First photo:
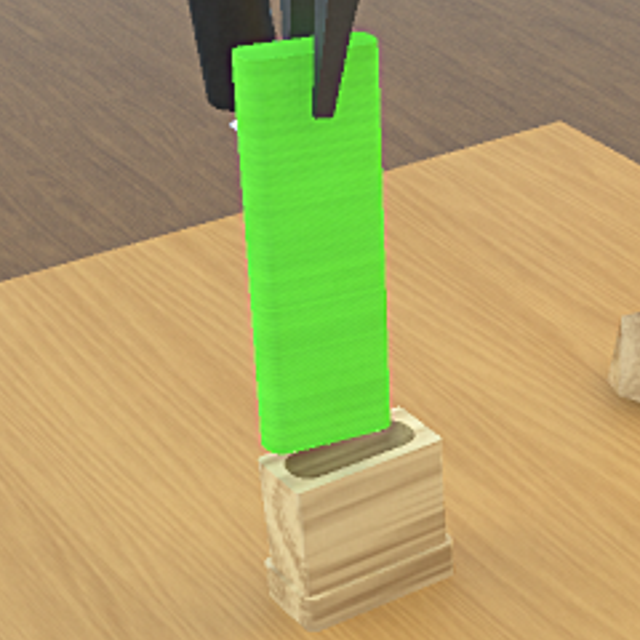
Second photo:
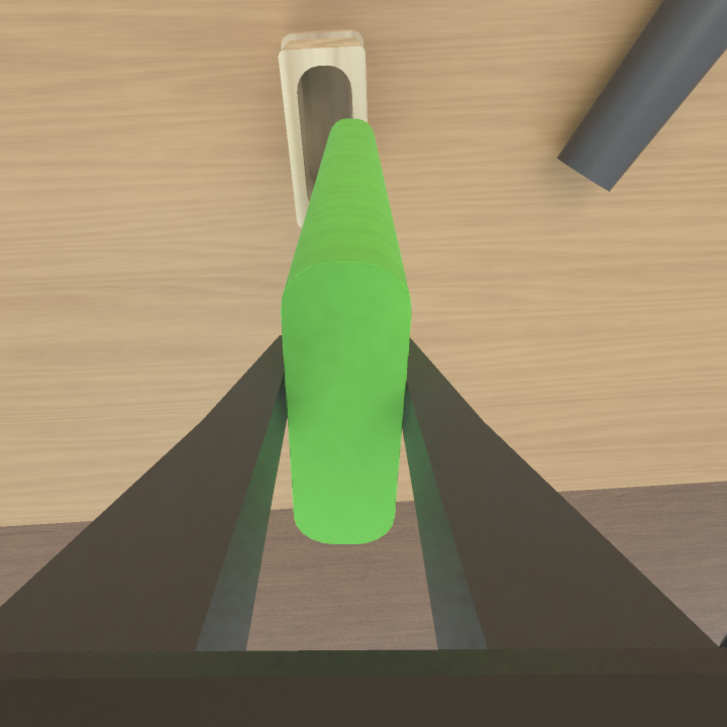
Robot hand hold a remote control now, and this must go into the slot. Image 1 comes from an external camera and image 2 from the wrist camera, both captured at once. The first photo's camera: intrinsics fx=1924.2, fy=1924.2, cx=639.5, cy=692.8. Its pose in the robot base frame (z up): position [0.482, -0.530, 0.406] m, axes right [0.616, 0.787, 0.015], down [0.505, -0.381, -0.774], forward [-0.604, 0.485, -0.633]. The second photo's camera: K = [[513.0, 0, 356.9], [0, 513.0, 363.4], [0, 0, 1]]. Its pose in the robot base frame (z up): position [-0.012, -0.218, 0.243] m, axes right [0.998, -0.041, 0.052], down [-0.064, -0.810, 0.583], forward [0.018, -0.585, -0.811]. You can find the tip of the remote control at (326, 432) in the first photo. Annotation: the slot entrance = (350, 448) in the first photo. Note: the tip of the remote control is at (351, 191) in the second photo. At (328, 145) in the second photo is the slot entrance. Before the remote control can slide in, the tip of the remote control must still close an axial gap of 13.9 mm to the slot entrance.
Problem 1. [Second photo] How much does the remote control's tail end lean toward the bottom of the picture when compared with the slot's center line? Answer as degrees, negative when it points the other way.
-4

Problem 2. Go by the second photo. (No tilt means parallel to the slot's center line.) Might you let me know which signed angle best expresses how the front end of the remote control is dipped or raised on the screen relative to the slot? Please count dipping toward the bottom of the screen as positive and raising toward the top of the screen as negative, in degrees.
+4°

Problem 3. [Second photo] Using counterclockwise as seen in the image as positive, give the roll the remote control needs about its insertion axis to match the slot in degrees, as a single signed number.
4

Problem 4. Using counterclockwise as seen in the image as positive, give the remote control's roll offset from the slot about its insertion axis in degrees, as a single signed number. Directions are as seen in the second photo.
-4

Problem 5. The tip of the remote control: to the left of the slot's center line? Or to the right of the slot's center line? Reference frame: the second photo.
right

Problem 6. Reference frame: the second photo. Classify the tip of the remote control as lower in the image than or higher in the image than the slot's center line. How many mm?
lower, 11.5 mm

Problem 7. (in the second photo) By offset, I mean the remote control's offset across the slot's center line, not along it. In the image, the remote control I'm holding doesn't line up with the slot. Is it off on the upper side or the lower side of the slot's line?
lower
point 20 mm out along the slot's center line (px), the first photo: (345, 397)
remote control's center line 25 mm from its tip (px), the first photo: (322, 363)
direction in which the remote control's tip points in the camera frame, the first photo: [-0.04, 0.82, 0.57]
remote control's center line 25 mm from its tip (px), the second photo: (350, 211)
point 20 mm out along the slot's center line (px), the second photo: (328, 160)
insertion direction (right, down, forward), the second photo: [-0.05, -0.58, 0.81]
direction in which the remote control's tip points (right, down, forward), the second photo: [0.00, -0.53, 0.85]
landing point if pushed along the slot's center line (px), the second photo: (349, 179)
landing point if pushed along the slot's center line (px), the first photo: (330, 468)

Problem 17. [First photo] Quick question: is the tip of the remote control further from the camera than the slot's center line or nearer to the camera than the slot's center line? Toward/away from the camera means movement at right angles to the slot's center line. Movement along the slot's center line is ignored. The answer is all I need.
nearer

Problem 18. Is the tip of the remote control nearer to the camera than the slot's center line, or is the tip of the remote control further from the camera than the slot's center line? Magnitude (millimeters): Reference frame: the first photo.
nearer, 11.5 mm

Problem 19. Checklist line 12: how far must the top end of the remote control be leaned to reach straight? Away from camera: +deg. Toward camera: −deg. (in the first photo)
-4°
